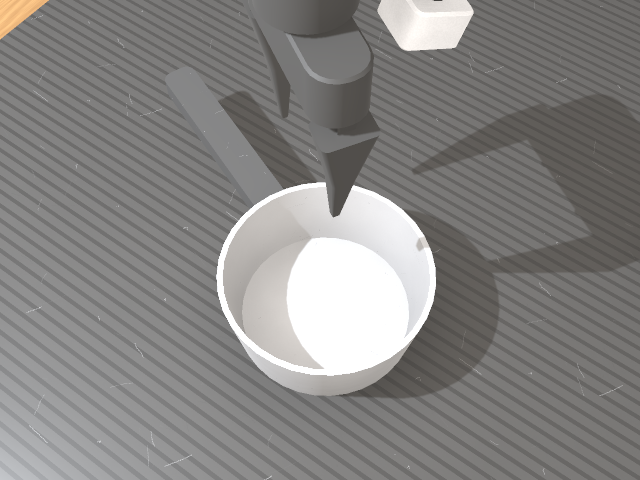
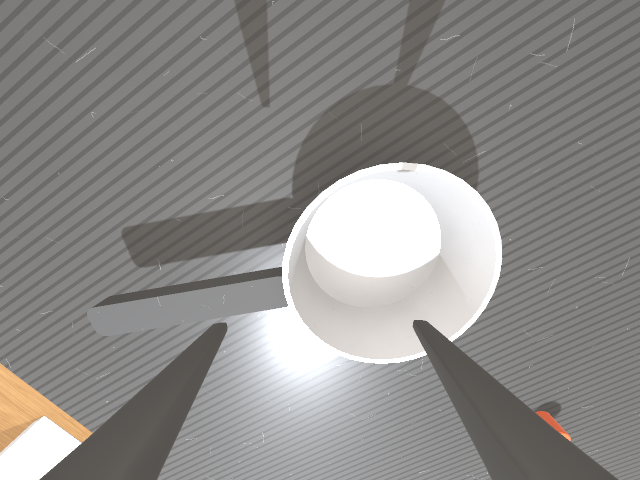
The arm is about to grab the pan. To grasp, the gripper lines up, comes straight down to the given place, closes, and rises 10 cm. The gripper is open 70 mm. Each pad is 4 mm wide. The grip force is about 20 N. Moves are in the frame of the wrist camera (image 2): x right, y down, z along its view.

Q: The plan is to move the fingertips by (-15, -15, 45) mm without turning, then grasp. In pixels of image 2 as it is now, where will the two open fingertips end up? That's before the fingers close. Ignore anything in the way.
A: (230, 270) and (355, 269)

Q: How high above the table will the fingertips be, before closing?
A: 58 mm

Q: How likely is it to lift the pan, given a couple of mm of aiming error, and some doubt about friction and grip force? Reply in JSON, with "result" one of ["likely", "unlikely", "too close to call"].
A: {"result": "unlikely"}

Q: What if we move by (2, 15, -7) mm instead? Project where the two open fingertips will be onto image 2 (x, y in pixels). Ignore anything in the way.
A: (225, 375) and (425, 372)

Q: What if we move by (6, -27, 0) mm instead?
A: (244, 254) and (429, 252)
